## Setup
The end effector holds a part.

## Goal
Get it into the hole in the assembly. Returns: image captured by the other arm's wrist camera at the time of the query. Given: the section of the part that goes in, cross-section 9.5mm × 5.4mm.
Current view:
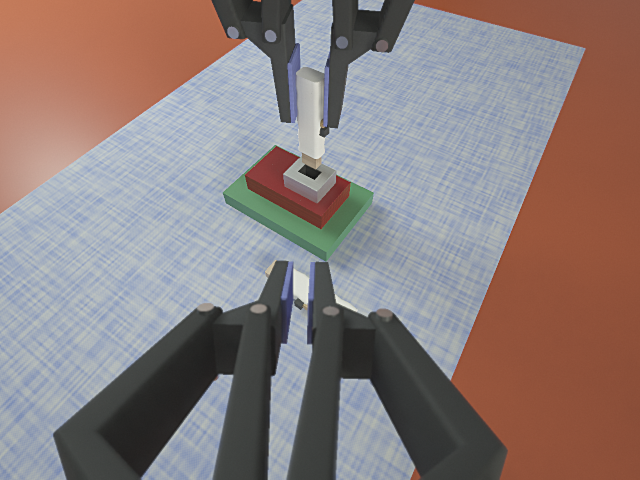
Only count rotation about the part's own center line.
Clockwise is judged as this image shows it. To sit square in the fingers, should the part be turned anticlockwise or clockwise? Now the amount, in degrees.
25.7° anticlockwise
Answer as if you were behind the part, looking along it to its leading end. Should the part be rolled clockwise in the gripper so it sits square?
no
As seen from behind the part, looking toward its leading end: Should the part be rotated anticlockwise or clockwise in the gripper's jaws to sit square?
anticlockwise
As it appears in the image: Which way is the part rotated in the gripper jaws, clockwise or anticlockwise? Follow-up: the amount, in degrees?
25.7° clockwise
